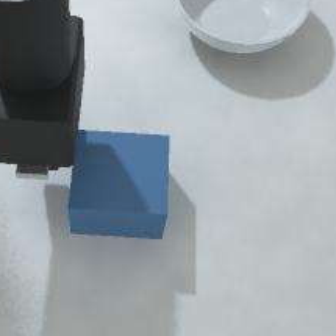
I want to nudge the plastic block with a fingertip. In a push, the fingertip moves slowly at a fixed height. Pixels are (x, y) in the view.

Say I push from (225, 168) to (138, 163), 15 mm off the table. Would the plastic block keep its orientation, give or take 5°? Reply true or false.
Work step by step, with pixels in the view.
In the view, it goes mostly left.
The center of mass is at (119, 185).
The push's line passes above the center of mass.
Pushing left, above the center of mass, turns it counterclockwise.
Answer: false
